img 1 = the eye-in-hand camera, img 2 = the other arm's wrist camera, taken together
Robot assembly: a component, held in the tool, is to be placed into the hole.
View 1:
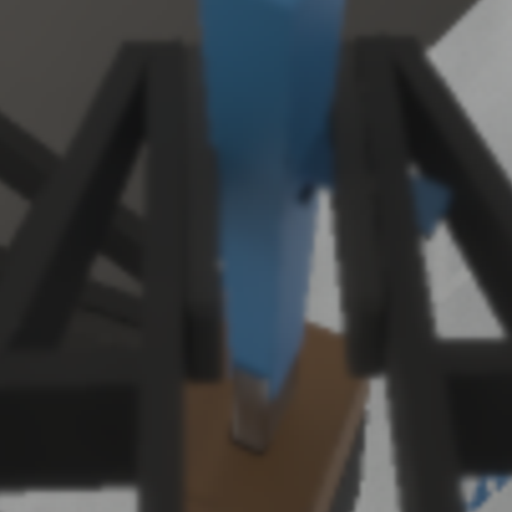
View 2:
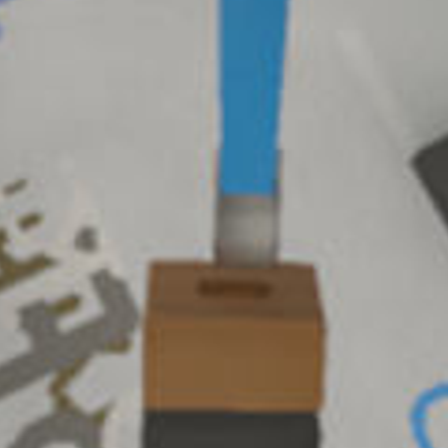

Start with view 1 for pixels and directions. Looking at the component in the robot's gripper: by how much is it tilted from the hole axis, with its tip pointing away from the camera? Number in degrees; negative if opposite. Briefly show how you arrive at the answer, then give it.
If it were straight, the component would be seen about 26° from end-on
It's seen about 26° from end-on
Its tail end leans 26 - 26 = 0°
Answer: 0

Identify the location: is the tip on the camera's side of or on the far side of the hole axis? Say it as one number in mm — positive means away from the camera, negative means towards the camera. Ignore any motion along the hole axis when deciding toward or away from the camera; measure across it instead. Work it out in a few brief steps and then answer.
View 1: tip at (265, 410), hole at (260, 408)
View 2: tip at (245, 261), hole at (233, 288)
Let g be the gap along the axis, d the offset away from view 1's camera, and s the offset to the right in view 1
s ≈ 0.4 mm
In view 1 it looks -0.1 mm out along the axis: 0.44 g + 0.9 d = -0.1
In view 2 it looks 2.2 mm out along the axis: 0.9 g - 0.17 d + 0.4 s = 2.2
Solving: g = 2.1 mm, d = -1.1 mm
Answer: -1.1

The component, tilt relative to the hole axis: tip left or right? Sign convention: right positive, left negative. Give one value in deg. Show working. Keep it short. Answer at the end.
Tip at (265, 410)
30 mm back along its center line: (272, 149)
If it were straight, that would be at (272, 149)
The difference has a component of 0.0 px left
At about 17.51 px/mm, that's 0.0 / 17.51 = 0.0 mm
Its tail end leans asin(0.0 / 30) = 0° that way
Answer: 0

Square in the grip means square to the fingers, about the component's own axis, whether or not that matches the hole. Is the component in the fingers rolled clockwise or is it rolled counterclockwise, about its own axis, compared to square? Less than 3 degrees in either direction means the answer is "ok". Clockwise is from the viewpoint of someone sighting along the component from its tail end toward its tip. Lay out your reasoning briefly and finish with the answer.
Across its tip, its midline runs from (249, 401) to (282, 419)
Square in the fingers, that would run from (247, 410) to (284, 409)
So it's rolled about 29° clockwise
Answer: clockwise

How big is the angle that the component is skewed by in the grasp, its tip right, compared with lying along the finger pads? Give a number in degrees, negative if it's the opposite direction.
0
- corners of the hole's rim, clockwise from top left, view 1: (256, 359), (296, 376), (264, 458), (223, 440)
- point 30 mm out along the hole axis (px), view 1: (266, 152)
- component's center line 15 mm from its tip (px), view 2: (251, 83)
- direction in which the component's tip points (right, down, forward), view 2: [-0.03, 0.97, 0.24]
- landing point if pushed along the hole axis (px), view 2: (244, 285)
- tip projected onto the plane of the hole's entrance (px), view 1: (265, 425)

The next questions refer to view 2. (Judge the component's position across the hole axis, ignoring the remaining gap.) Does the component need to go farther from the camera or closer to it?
Closer to the camera, by 0.8 mm.

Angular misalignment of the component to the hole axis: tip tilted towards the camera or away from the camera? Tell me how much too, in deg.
0 degrees
